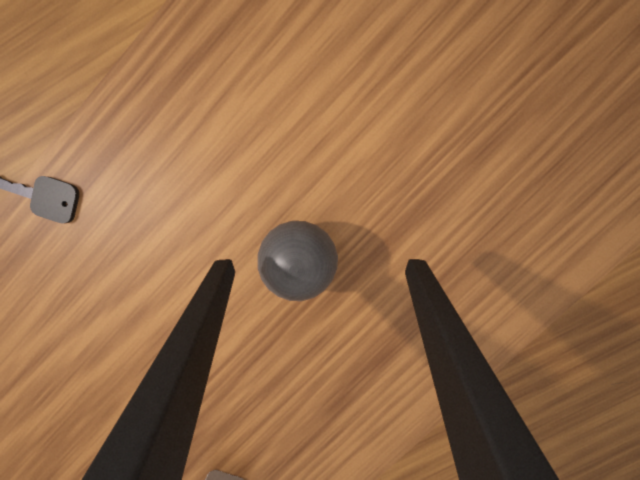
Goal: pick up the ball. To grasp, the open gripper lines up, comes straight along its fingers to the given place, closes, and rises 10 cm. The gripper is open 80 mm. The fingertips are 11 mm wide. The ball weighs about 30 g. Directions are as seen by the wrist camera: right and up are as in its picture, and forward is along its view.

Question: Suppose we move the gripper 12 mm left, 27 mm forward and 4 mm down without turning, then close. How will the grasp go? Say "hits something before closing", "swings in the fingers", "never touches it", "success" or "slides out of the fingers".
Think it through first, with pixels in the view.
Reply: Open fingertips: (227, 269) and (369, 268)
Their height above the table: 26 mm
Way in: clear.
The fingers overlap it by 18 mm from their tips.
Width at the pads: 44 mm
Once gripped, the pads press on it about 15° from head-on.
Weight: about 30 g
Center of mass: (297, 260)
The pads can hold that.
Answer: success

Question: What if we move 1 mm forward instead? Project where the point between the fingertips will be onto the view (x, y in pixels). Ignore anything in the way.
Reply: (320, 265)

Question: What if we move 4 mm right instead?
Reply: (329, 265)

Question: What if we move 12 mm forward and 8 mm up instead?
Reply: (320, 248)

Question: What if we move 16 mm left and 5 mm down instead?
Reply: (285, 275)

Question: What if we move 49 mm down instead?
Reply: (320, 372)

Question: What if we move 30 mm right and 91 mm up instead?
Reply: (384, 68)

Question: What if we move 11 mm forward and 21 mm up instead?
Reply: (320, 222)

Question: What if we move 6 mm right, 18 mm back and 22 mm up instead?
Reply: (336, 214)
